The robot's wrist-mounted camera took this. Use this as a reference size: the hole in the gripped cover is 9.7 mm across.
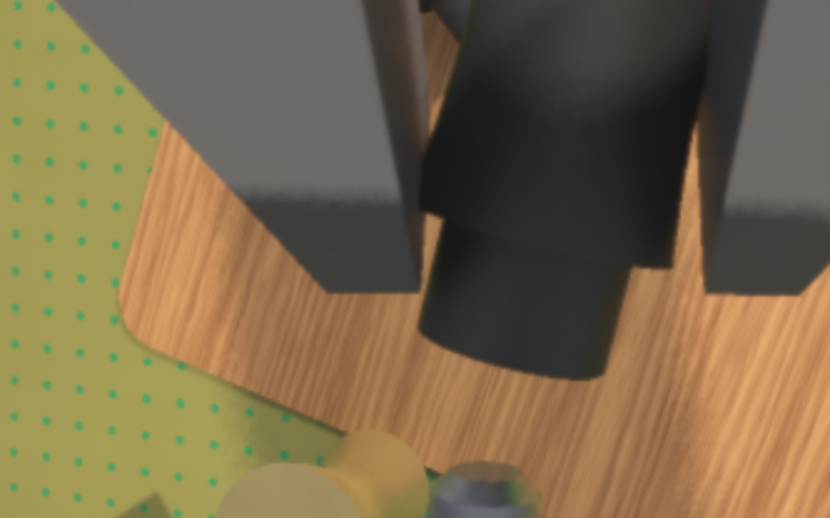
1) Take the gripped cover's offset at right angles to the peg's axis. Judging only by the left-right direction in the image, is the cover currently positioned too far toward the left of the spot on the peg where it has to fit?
No

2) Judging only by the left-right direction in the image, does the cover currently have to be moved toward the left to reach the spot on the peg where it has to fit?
Yes

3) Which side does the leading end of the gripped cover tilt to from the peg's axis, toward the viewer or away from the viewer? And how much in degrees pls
Toward, 1 degree

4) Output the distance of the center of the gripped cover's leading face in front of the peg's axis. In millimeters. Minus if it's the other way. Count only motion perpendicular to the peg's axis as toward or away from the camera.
1

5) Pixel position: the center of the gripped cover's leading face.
(510, 351)

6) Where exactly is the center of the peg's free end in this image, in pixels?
(486, 471)

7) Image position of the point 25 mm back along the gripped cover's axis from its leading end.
(590, 33)

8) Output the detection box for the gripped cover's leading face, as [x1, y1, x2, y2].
[415, 323, 604, 382]

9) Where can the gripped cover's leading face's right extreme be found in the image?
(604, 374)

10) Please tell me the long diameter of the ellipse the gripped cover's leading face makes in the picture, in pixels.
194 px

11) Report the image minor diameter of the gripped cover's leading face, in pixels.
35 px

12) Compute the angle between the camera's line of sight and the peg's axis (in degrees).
74 degrees

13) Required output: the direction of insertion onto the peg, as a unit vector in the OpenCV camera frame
[-0.05, 0.99, 0.16]

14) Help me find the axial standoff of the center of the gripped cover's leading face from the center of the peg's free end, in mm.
10 mm

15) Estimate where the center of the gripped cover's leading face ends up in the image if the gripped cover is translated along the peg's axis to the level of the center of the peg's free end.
(504, 473)

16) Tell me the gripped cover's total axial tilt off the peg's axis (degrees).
11 degrees
